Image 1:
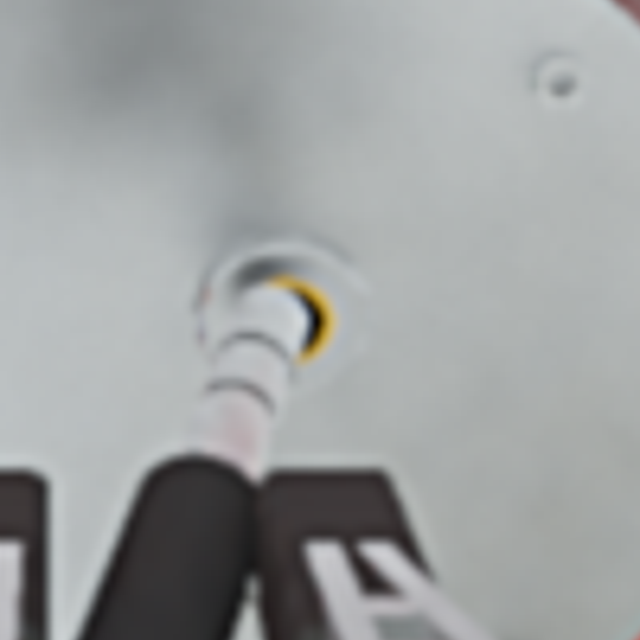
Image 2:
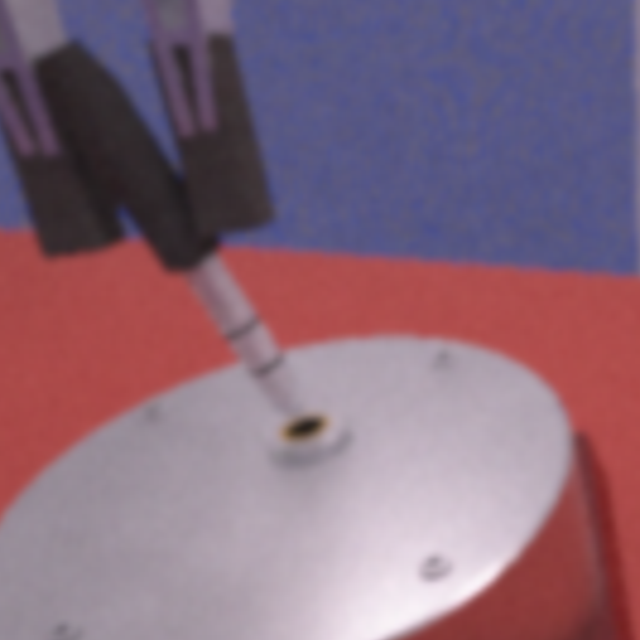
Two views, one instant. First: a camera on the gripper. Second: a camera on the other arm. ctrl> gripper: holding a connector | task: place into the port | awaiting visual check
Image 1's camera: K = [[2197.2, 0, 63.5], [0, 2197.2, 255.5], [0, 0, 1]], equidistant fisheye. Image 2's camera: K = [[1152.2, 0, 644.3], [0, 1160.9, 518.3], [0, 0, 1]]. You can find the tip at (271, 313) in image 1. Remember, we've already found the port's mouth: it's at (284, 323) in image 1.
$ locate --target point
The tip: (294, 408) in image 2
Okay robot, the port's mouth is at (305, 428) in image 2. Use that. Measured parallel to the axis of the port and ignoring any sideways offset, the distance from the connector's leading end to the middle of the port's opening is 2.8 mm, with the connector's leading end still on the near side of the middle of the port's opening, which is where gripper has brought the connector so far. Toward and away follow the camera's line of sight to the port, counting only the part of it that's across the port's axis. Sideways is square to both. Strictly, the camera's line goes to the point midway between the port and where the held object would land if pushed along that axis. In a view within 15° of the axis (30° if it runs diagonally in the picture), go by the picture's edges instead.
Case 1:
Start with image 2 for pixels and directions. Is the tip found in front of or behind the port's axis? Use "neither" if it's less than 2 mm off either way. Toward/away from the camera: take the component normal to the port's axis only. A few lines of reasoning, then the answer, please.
Image 2: tip at (294, 408), port at (305, 428)
Image 1: tip at (271, 313), port at (284, 323)
Let g be the gap along the axis, d the offset away from image 2's camera, and s the offset to the right in image 2
s ≈ -0.4 mm
In image 2 it looks 3.8 mm out along the axis: 0.88 g + 0.48 d = 3.8
In image 1 it looks -1.0 mm out along the axis: 0.51 g - 0.84 d - 0.15 s = -1.0
Solving: g = 2.7 mm, d = 2.9 mm
=> behind

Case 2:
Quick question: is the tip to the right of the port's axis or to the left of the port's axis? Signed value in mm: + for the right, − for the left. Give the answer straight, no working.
-0.4

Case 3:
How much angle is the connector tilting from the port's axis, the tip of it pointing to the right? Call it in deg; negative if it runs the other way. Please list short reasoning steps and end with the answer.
Tip at (294, 408)
50 mm back along its center line: (117, 140)
If it were straight, that would be at (188, 120)
The difference has a component of 75.2 px to the left
At about 7.02 px/mm, that's 75.2 / 7.02 = 10.7 mm
Its tail end leans asin(10.7 / 50) = 12° that way, so its tip points to the right
=> 12

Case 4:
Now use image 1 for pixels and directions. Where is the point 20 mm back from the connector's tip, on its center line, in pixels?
(227, 438)

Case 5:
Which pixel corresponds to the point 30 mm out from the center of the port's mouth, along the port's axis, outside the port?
(311, 528)

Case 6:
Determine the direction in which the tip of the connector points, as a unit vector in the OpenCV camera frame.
[0.25, -0.46, 0.85]

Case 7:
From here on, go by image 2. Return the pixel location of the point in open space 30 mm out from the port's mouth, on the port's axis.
(246, 268)

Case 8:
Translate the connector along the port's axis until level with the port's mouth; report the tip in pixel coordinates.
(299, 421)

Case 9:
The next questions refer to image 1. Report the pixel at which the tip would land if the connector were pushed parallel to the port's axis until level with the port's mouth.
(269, 297)
